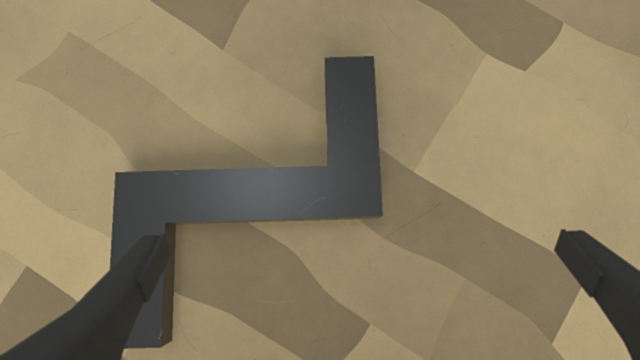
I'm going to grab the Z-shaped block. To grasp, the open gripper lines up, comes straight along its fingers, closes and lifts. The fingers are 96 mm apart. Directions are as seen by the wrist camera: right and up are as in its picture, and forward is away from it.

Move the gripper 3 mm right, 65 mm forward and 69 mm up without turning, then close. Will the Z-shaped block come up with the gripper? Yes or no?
No
